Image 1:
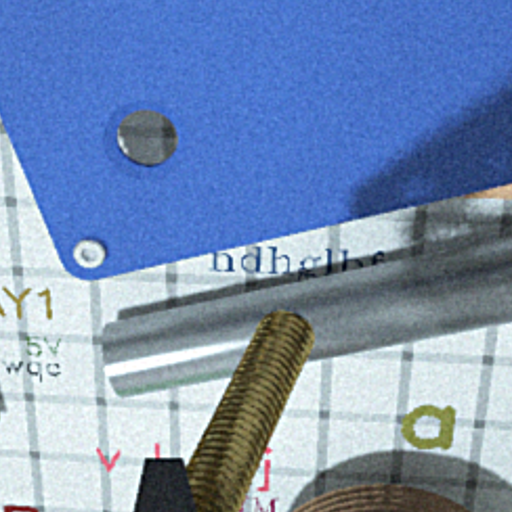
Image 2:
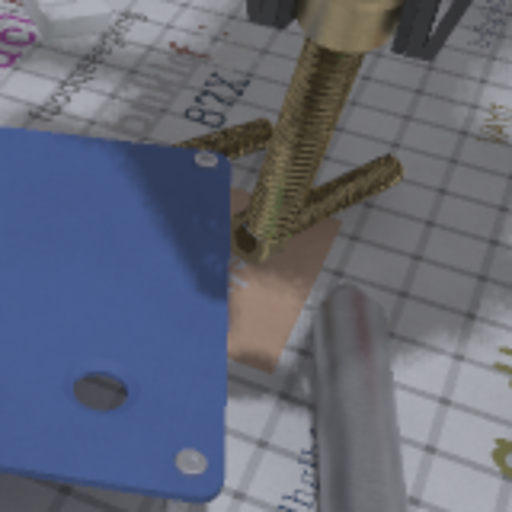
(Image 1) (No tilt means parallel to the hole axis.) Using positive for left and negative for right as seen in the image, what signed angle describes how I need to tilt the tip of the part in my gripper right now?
12°

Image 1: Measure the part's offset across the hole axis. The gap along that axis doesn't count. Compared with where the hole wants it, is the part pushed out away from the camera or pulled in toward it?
Pushed out

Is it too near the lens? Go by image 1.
No

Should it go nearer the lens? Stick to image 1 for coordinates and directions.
Yes

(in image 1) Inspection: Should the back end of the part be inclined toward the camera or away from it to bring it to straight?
The back end should be inclined 7° toward the camera.

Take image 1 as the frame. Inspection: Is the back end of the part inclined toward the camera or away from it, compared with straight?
The back end is inclined 7° away from the camera.

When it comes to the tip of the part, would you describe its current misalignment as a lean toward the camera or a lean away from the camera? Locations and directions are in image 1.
Toward

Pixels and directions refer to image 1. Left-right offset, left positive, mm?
-24.6 mm
